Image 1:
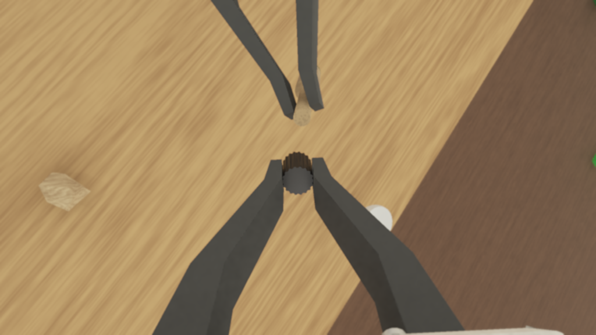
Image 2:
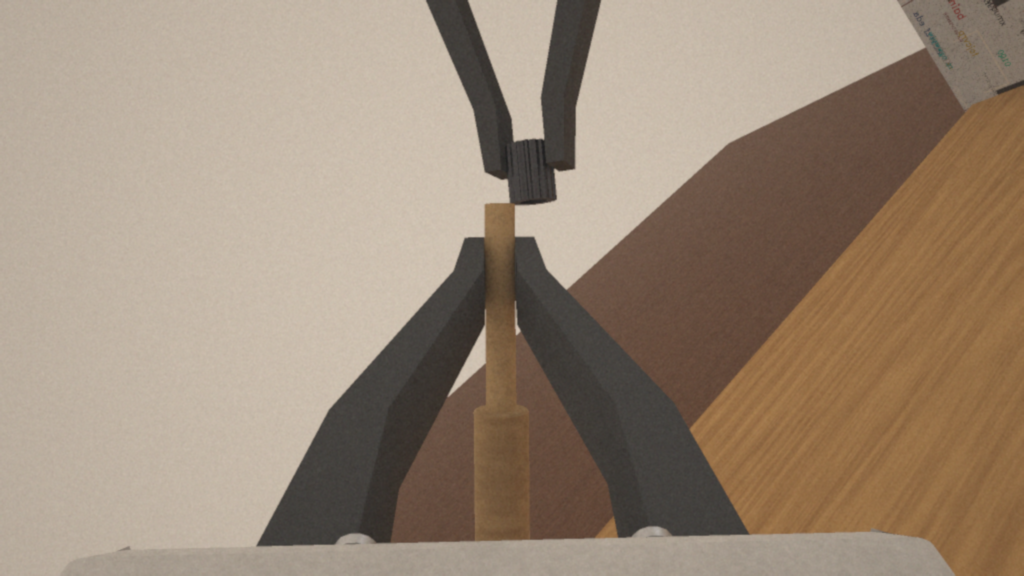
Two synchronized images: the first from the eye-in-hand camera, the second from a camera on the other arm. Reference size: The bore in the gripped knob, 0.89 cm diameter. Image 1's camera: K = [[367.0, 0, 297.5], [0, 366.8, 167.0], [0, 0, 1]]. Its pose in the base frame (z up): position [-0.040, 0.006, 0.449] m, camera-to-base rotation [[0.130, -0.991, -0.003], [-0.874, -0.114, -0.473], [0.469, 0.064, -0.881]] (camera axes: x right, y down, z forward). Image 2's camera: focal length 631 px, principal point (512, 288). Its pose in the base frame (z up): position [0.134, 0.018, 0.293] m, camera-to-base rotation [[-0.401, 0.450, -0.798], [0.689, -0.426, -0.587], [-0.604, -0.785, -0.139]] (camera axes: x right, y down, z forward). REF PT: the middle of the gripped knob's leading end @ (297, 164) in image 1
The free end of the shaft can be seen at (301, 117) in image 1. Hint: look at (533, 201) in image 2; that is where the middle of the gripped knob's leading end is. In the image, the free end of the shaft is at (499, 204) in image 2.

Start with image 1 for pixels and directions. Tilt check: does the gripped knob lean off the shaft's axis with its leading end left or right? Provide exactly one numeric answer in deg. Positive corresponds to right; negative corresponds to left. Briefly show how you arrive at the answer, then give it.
Leading end at (297, 164)
10 mm back along its center line: (297, 173)
If it were straight, that would be at (295, 173)
The difference has a component of 1.8 px right
At about 2.04 px/mm, that's 1.8 / 2.04 = 0.9 mm
Its tail end leans asin(0.9 / 10) = 5° that way, so its leading end points left
So: -5

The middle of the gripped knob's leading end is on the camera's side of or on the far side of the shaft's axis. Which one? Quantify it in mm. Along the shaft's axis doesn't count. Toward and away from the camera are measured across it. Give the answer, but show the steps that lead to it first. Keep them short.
Image 1: leading end at (297, 164), shaft at (301, 117)
Image 2: leading end at (533, 201), shaft at (499, 204)
Let g be the gap along the axis, d the offset away from image 1's camera, and s the offset to the right in image 1
s ≈ 1.7 mm
In image 1 it looks 23.9 mm out along the axis: 0.3 g + 0.95 d - 0.01 s = 23.9
In image 2 it looks 0.8 mm out along the axis: 0.99 g - 0.09 d - 0.05 s = 0.8
Solving: g = 3.1 mm, d = 24.2 mm
So: 24.2 mm to the far side
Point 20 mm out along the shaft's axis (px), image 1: (299, 131)
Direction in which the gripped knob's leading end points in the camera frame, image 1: [-0.02, -0.43, 0.90]
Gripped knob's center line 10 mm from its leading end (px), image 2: (530, 170)
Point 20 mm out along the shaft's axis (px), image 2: (498, 132)
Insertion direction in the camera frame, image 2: [0.01, 1.00, 0.03]
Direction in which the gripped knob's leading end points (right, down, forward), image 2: [0.09, 1.00, -0.01]
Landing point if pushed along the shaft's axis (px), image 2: (533, 211)
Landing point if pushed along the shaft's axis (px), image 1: (297, 162)

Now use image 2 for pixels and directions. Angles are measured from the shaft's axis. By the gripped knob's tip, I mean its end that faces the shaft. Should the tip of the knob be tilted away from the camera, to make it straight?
Yes
